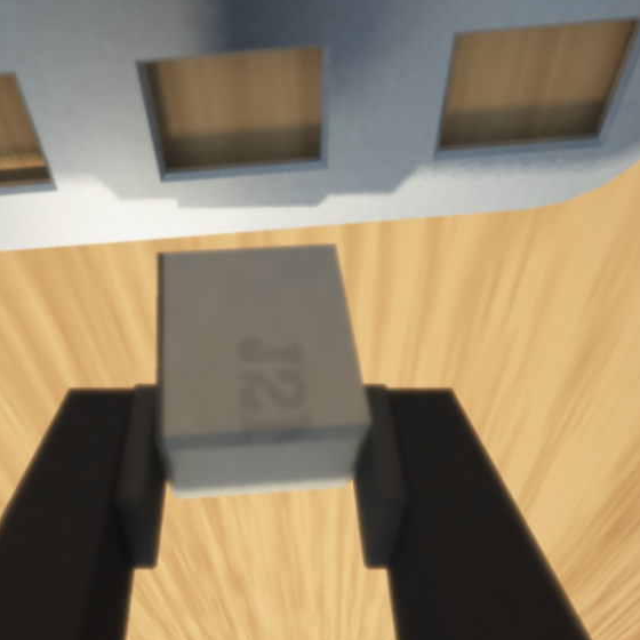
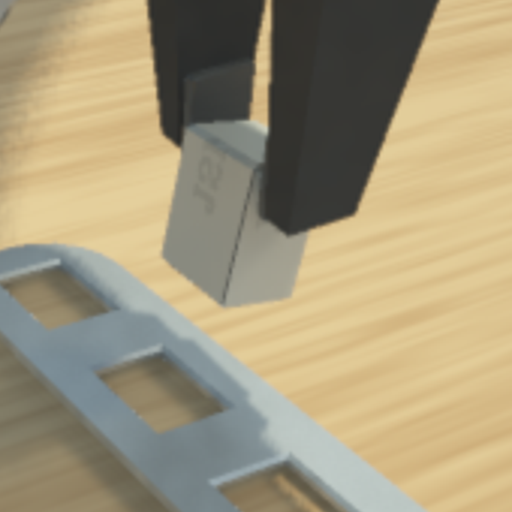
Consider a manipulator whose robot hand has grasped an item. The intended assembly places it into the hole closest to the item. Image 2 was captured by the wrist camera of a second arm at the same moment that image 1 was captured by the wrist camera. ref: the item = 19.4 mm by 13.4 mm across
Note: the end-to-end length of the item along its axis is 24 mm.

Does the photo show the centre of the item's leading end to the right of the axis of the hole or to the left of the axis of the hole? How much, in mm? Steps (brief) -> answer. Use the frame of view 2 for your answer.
Leading end at (223, 281), hole at (160, 386)
Gap along the axis ≈ 18.4 mm
Pushed straight in, it lands at (208, 372)
Its miss has a component of 45.3 px to the right
Scale that way ≈ 5.71 px/mm
Offset = 45.3 / 5.71 = 7.9 mm
Final answer: Right, 7.9 mm
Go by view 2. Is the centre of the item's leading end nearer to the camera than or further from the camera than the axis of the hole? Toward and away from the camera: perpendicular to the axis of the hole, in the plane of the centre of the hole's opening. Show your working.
View 2: leading end at (223, 281), hole at (160, 386)
View 1: leading end at (246, 281), hole at (238, 118)
Let g be the gap along the axis, d the offset away from view 2's camera, and s the offset to the right in view 2
s ≈ 7.9 mm
In view 2 it looks 18.6 mm out along the axis: 0.82 g + 0.57 d - 0.01 s = 18.6
In view 1 it looks 0.2 mm across the axis (right is positive): 0.79 d - 0.61 s = 0.2
Solving: g = 18.4 mm, d = 6.4 mm
Final answer: Further
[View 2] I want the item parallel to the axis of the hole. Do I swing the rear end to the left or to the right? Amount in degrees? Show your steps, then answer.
Leading end at (223, 281)
20 mm back along its center line: (250, 166)
If it were straight, that would be at (242, 169)
The difference has a component of 8.1 px to the right
At about 6.47 px/mm, that's 8.1 / 6.47 = 1.3 mm
Its rear end leans asin(1.3 / 20) = 4° that way, so its leading end points to the left
Final answer: Left, 4°
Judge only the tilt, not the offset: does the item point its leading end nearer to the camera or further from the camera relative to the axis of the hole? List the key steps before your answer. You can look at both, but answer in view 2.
If it were straight, the item would be seen about 61° from end-on
It's seen about 66° from end-on
Its rear end leans 66 - 61 = 5° further from the camera, so its leading end points nearer to the camera
Final answer: Nearer
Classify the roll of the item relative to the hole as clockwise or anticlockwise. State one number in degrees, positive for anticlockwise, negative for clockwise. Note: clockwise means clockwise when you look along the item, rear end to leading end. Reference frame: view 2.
-4
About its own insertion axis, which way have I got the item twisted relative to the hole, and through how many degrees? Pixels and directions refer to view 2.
Clockwise, through 4 degrees.
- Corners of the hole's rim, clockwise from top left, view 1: (142, 66), (323, 50), (321, 164), (165, 177)
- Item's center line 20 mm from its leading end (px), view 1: (260, 433)
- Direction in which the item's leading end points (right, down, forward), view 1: [-0.08, -0.84, 0.54]
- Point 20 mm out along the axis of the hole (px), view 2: (173, 287)
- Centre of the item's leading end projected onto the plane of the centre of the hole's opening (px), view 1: (242, 188)
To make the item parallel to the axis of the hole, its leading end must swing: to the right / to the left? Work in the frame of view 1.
Right
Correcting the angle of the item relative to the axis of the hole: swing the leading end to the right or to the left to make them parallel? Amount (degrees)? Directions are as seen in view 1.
Right, 2°
